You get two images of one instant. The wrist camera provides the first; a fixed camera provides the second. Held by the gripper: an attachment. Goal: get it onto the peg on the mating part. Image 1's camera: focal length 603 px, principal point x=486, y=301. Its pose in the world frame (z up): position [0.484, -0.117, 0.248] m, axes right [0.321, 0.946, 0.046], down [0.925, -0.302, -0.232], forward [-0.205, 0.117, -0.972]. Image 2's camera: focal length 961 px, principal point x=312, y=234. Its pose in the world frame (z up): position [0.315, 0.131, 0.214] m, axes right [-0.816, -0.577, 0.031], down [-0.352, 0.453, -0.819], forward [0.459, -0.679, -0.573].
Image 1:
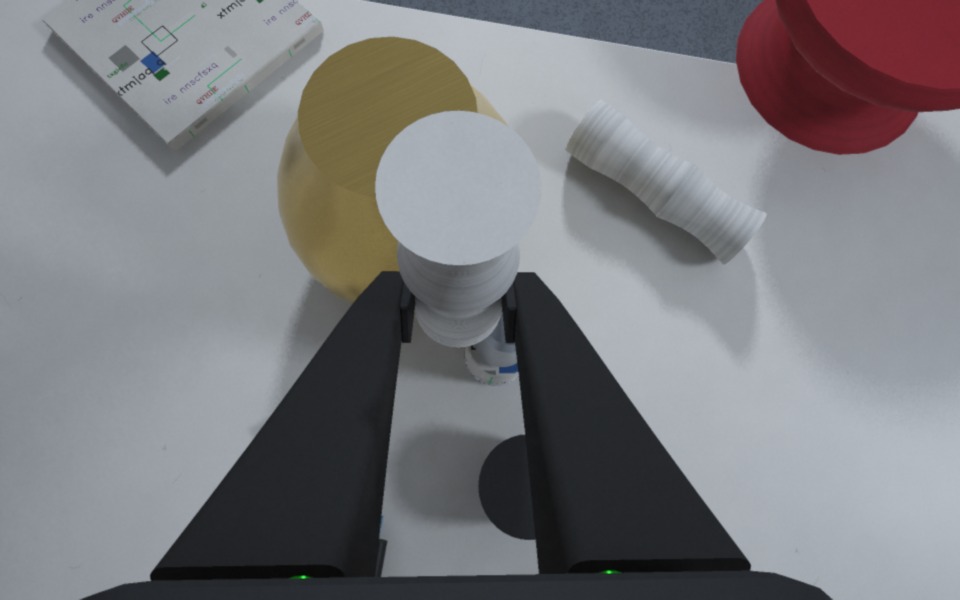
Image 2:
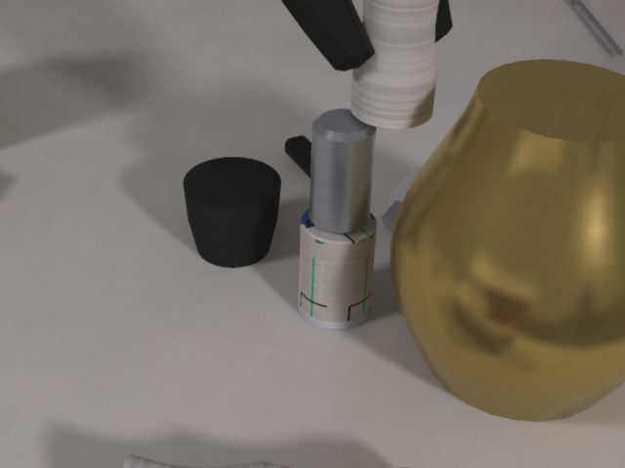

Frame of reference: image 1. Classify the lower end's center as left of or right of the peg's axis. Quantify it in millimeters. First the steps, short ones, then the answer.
Lower end at x=458, y=304, peg at x=510, y=318
Gap along the axis ≈ 1.1 mm
Pushed straight on, it lands at x=458, y=305
Its miss has a component of 51.8 px left
Scale that way ≈ 3.38 px/mm
Offset = 51.8 / 3.38 = 15.3 mm
Final answer: Left, 15.3 mm

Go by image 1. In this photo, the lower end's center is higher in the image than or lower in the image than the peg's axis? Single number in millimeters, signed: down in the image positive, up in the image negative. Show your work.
Lower end at x=458, y=304, peg at x=510, y=318
Gap along the axis ≈ 1.1 mm
Pushed straight on, it lands at x=458, y=305
Its miss has a component of 12.9 px up in the image
Scale that way ≈ 3.3 px/mm
Offset = 12.9 / 3.3 = 3.9 mm
Final answer: -3.9
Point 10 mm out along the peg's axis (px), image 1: x=513, y=311
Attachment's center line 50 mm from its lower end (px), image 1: x=458, y=251
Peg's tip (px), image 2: x=344, y=120
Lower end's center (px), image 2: x=391, y=109
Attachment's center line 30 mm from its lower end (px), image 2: x=399, y=18
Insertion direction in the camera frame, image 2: [-0.03, 0.82, 0.57]
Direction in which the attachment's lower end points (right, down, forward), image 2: [-0.03, 0.82, 0.57]
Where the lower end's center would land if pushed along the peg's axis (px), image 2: x=391, y=113
